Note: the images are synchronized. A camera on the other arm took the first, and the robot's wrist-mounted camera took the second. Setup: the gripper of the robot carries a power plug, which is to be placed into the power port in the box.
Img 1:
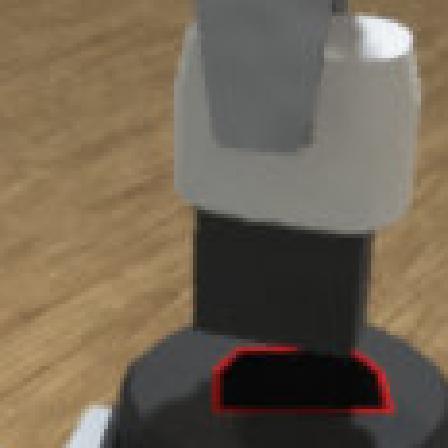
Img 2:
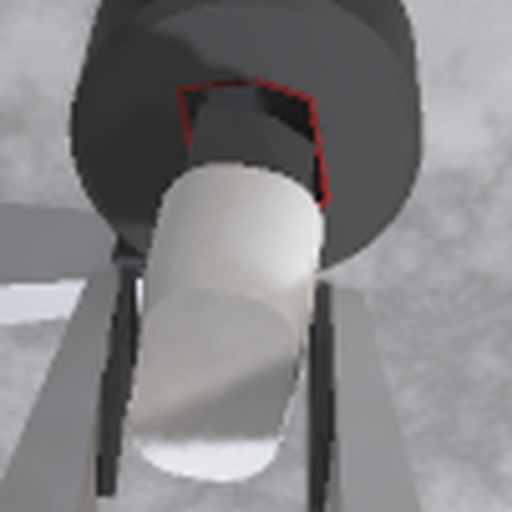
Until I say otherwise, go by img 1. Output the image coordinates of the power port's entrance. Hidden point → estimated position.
(299, 379)

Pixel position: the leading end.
(285, 316)

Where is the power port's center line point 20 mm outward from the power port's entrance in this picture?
(309, 212)

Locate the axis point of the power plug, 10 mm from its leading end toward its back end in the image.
(290, 233)

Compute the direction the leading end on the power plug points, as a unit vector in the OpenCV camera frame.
[-0.02, 0.89, 0.45]

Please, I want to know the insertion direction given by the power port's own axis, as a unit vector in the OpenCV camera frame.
[-0.02, 0.92, 0.40]

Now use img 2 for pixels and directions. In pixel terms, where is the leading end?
(247, 183)

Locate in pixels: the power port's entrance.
(257, 157)

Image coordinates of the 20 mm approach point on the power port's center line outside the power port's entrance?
(249, 269)

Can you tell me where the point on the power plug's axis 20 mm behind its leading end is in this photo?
(226, 304)

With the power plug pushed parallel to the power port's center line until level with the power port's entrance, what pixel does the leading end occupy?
(250, 142)

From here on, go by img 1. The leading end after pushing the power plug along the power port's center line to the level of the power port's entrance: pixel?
(282, 380)

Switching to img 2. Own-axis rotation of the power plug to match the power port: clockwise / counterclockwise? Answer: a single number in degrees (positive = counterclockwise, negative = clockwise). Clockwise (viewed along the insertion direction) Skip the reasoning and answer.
+17.6

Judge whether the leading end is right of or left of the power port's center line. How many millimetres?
Left, 0.8 mm

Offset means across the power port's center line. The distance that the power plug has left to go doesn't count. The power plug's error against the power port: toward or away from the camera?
Toward

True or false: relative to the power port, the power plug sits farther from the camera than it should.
False

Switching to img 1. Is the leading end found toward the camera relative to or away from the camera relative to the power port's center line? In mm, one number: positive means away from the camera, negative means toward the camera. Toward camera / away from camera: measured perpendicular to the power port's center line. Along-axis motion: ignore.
-0.5

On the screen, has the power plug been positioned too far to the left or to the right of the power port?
It has been positioned too far to the left.

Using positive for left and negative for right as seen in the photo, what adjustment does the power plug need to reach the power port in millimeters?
-1.9 mm
